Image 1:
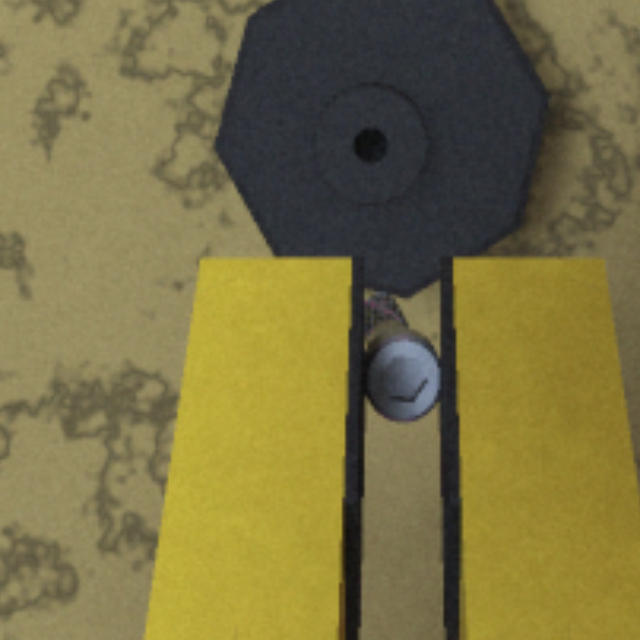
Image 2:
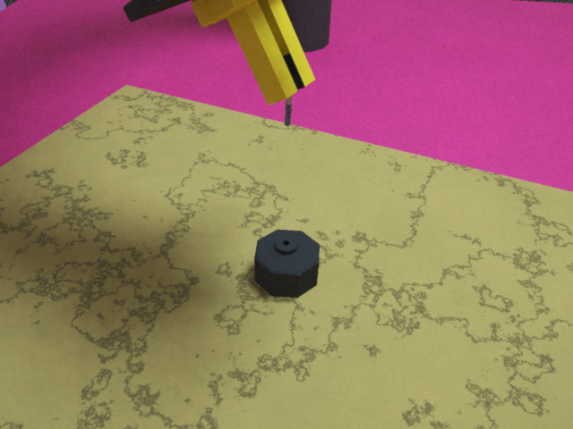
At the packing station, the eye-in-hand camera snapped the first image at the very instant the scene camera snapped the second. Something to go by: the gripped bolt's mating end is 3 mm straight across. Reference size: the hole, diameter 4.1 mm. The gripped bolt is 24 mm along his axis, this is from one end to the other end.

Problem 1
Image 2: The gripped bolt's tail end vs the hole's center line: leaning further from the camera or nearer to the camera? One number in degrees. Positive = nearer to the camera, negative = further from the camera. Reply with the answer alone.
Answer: 6
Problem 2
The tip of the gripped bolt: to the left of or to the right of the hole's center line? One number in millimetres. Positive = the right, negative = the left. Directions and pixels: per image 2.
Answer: -1.3
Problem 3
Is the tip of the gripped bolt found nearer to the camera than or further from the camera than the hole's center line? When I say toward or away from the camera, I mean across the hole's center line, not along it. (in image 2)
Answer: nearer
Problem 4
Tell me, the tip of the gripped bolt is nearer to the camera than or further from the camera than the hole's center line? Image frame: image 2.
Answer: nearer
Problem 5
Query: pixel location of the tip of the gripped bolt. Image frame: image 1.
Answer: [380, 314]
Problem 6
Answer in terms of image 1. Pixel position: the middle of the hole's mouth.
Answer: [370, 145]
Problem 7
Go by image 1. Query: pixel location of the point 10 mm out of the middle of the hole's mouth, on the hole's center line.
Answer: [368, 158]
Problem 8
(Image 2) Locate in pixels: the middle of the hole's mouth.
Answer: [286, 242]
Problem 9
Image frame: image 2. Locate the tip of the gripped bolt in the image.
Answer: [287, 124]
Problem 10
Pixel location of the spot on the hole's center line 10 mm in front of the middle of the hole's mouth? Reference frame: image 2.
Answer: [286, 230]
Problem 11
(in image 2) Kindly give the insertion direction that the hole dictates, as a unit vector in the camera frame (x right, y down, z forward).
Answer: [-0.02, 0.76, 0.65]
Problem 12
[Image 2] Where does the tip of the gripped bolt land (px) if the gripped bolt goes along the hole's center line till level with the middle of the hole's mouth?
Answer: [283, 244]
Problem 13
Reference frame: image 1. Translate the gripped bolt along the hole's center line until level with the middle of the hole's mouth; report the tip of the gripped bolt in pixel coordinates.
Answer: [389, 146]
